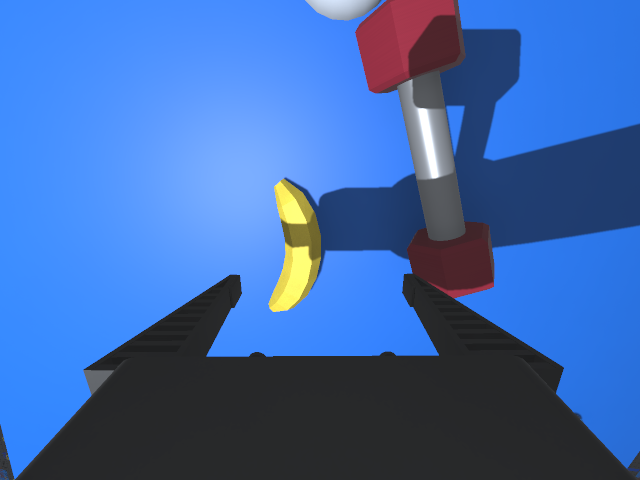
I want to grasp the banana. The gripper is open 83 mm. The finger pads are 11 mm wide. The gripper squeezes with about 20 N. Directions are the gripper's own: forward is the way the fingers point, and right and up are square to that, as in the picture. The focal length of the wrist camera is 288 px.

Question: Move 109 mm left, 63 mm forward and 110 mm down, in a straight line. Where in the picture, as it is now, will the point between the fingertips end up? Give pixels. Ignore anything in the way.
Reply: (193, 367)

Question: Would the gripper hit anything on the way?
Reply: No.
